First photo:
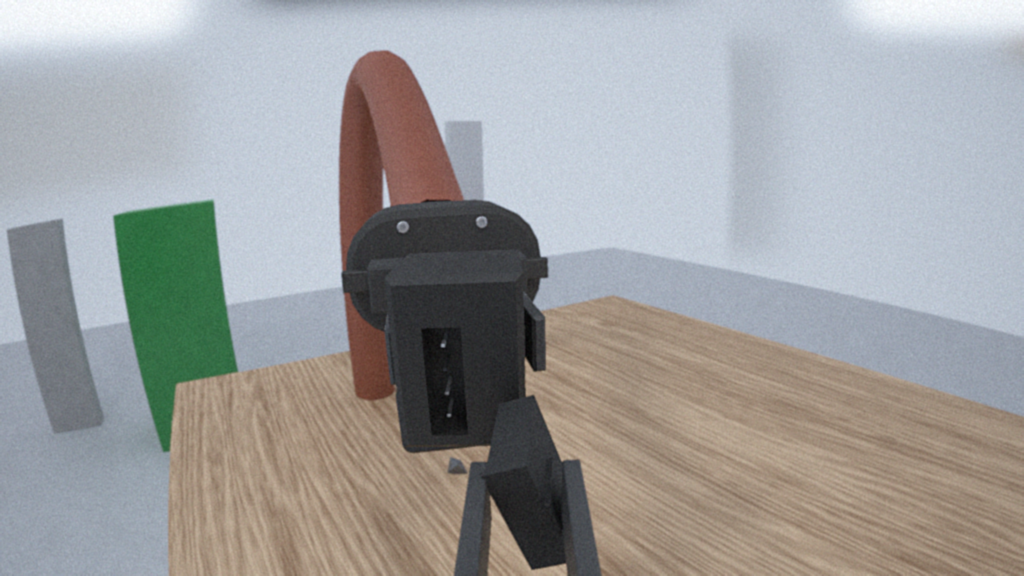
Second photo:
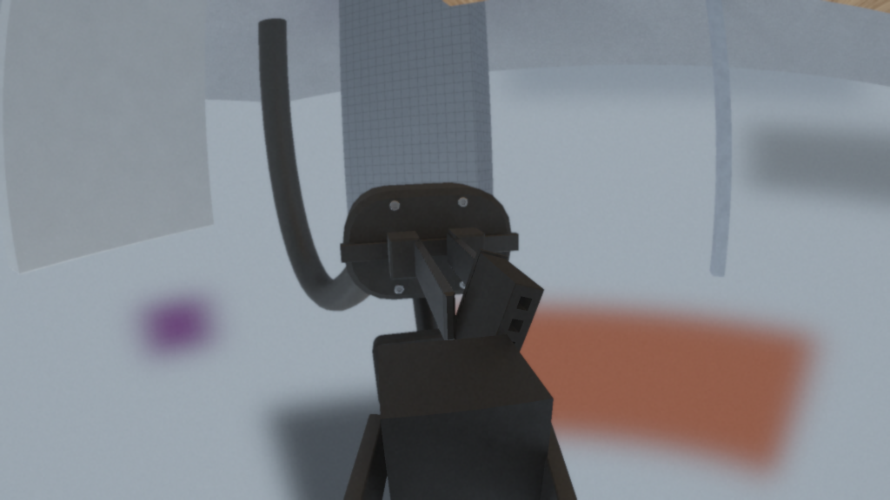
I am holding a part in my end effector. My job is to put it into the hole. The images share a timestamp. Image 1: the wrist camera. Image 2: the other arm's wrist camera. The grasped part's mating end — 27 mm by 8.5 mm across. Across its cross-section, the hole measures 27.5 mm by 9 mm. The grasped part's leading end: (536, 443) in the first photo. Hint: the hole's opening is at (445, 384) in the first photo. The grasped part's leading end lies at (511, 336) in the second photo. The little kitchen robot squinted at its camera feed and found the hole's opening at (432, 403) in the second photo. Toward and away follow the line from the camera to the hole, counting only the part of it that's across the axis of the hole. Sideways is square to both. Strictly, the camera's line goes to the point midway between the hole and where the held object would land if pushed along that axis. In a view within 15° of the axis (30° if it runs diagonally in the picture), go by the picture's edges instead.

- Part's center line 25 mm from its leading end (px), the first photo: (529, 516)
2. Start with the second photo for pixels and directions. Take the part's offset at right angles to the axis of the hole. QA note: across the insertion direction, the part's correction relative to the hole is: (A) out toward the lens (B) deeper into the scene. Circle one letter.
B
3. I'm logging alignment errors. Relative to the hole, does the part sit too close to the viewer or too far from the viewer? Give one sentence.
It sits too close to the viewer.
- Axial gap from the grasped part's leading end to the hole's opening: 1.2 mm
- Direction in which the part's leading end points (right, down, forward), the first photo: [0.10, -0.32, 0.94]
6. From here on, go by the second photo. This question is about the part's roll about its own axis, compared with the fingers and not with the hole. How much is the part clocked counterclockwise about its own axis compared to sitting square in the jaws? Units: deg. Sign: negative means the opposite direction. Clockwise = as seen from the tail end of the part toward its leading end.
19
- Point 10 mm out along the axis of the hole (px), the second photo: (427, 384)
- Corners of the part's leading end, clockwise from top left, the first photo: (499, 403), (534, 393), (569, 479), (537, 487)
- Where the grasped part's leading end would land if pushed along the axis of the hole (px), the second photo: (513, 338)
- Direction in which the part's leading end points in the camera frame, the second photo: [0.25, 0.28, -0.93]
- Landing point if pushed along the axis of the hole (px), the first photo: (535, 441)
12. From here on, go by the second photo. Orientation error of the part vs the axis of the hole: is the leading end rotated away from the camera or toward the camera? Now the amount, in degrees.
Away, 7°
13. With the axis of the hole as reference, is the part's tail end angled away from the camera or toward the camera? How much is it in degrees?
Toward, 7°
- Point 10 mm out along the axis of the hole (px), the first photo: (440, 403)
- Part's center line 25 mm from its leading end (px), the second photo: (478, 298)
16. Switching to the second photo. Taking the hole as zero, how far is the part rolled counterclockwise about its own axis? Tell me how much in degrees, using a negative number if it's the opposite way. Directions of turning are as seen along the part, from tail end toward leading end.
19
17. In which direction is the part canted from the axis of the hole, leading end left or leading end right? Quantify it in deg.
Right, 4°
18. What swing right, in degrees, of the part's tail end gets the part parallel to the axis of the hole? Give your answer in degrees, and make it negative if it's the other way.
4
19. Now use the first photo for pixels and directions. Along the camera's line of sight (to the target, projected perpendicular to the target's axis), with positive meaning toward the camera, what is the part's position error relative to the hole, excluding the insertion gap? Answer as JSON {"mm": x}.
{"mm": -14.2}
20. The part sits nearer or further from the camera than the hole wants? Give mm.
Further, 14.2 mm.
